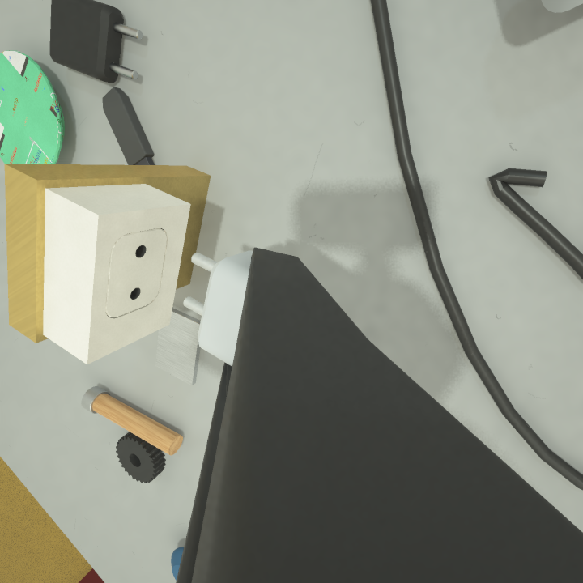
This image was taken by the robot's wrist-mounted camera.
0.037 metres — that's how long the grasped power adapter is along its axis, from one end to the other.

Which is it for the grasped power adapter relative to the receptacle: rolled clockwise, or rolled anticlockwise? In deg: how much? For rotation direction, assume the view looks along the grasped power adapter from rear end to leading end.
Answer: 0°
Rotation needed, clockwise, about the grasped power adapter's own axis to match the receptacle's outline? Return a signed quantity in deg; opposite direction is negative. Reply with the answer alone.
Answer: 0
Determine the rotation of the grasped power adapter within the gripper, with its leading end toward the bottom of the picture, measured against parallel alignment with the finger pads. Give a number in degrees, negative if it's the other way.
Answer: 0
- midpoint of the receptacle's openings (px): (138, 273)
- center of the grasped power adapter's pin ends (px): (190, 279)
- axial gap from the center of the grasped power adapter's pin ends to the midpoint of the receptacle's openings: 22.1 mm
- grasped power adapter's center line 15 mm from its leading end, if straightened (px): (221, 295)
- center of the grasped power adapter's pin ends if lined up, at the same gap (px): (180, 296)
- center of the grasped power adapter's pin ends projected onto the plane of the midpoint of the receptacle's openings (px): (147, 257)
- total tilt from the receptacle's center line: 2°
